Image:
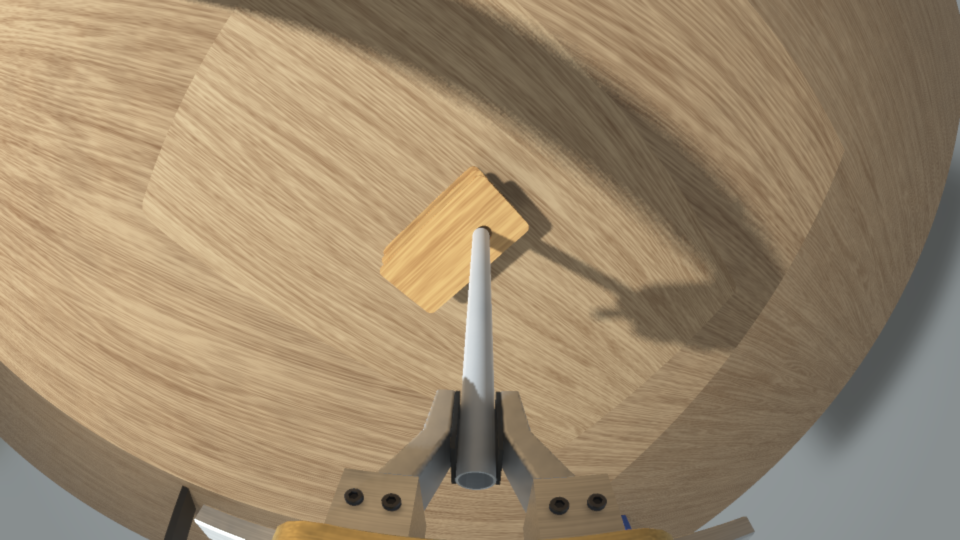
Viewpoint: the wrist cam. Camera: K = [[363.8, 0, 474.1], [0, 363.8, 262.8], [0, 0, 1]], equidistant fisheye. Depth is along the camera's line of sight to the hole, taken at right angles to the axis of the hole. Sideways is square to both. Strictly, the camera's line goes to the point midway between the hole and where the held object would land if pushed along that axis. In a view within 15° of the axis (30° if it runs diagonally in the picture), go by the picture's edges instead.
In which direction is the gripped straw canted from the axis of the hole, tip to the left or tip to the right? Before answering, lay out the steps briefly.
Tip at (480,235)
50 mm back along its center line: (480,272)
If it were straight, that would be at (496,272)
The difference has a component of 14.6 px to the left
At about 1.94 px/mm, that's 14.6 / 1.94 = 7.5 mm
Its back end leans asin(7.5 / 50) = 9° that way, so its tip points to the right
So: Right
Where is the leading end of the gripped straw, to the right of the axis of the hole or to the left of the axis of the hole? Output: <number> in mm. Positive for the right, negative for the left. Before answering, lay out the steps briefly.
Tip at (480,235), hole at (483,233)
Gap along the axis ≈ 2.5 mm
Pushed straight in, it lands at (480,234)
Its miss has a component of 2.9 px to the left
Scale that way ≈ 1.55 px/mm
Offset = 2.9 / 1.55 = 1.9 mm
So: -1.9
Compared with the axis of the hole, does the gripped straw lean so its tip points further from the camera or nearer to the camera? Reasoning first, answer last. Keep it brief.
Tip at (480,235)
50 mm back along its center line: (480,272)
If it were straight, that would be at (496,272)
The difference has a component of 5.1 px nearer to the camera
At about 1.68 px/mm, that's 5.1 / 1.68 = 3.0 mm
Its back end leans asin(3.0 / 50) = 3° that way, so its tip points further from the camera
So: Further
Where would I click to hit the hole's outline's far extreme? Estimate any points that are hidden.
(486,241)
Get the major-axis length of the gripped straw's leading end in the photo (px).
17 px
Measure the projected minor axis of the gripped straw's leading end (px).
15 px
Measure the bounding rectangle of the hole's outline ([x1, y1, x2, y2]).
[474, 225, 492, 242]
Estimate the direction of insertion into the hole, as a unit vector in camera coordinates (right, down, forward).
[-0.14, -0.44, 0.88]
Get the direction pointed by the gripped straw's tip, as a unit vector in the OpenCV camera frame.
[0.02, -0.45, 0.89]
